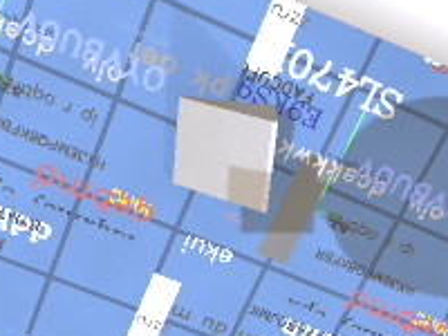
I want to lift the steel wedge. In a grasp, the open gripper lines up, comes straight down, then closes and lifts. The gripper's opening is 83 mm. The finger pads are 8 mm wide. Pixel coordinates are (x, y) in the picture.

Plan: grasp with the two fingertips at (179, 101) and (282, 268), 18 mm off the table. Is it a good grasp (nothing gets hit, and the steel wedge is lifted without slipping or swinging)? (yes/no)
no
